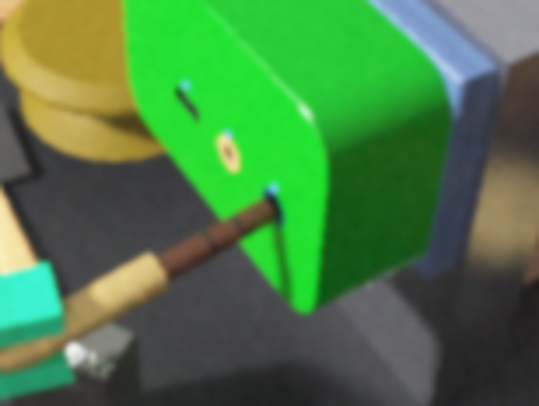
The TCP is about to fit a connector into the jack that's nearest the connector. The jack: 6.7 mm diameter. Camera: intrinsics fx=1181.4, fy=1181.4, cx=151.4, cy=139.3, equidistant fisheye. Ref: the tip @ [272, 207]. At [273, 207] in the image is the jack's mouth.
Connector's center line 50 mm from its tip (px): [81, 314]
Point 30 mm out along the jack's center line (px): [158, 256]
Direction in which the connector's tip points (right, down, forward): [0.86, -0.46, 0.19]
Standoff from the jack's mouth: 0.5 mm
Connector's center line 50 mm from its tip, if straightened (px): [74, 291]
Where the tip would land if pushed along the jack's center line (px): [274, 206]
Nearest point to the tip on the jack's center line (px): [272, 207]
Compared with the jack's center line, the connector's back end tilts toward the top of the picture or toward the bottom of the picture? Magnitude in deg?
Down, 6.1°
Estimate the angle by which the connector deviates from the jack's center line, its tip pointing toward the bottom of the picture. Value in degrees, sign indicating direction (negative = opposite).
-6.1
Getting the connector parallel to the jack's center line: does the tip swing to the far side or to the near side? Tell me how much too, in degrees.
Far side, 7.7°
